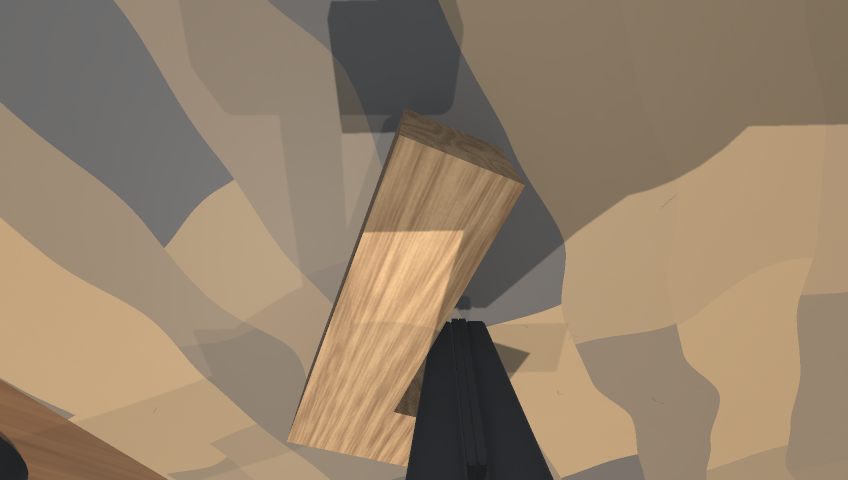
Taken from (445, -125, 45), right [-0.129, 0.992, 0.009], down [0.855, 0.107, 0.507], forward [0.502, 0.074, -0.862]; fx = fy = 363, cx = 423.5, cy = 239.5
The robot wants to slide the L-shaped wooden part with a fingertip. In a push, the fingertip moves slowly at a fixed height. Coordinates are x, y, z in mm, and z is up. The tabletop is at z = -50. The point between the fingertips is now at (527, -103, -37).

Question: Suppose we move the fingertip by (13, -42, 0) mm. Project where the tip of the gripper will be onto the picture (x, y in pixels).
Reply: (323, 354)

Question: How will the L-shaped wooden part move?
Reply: It slides, and turns counterclockwise by about 25° (seen from above).

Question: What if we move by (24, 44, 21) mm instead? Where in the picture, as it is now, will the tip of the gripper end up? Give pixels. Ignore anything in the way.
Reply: (591, 455)
